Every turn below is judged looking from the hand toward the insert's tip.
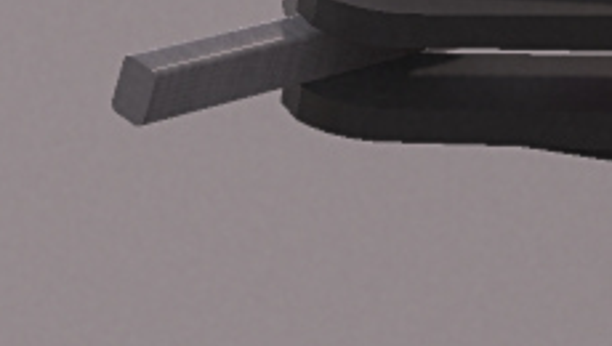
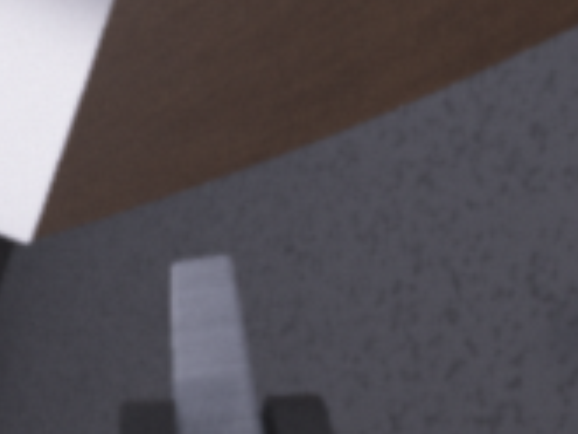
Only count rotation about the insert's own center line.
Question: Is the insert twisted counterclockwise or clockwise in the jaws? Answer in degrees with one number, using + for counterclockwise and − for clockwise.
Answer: 9

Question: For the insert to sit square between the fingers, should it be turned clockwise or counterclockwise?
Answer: Clockwise
